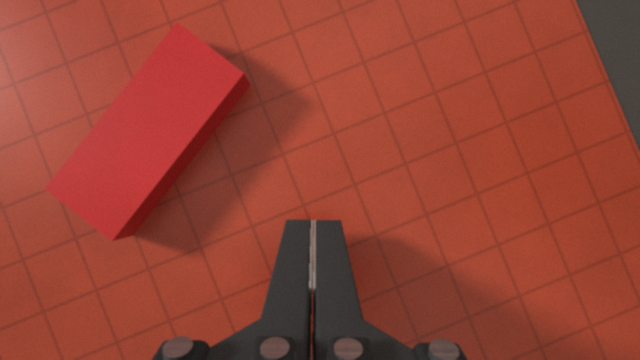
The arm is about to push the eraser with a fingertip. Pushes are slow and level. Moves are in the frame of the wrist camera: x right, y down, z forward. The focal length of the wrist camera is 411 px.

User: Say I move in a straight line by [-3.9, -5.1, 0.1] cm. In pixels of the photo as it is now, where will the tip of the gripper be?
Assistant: [174, 75]

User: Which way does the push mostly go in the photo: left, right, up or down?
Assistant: up

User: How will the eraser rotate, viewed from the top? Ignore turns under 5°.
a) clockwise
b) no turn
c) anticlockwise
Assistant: c
